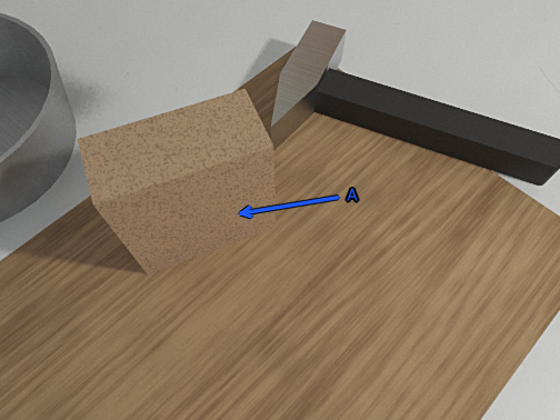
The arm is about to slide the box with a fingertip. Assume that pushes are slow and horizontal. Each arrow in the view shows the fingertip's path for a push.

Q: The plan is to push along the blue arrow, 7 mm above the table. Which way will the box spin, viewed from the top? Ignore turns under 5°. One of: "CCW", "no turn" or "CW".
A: no turn

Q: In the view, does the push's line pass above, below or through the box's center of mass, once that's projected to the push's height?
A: Through it

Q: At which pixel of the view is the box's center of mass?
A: (191, 190)

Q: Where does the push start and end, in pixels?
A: From (337, 197) to (241, 213)
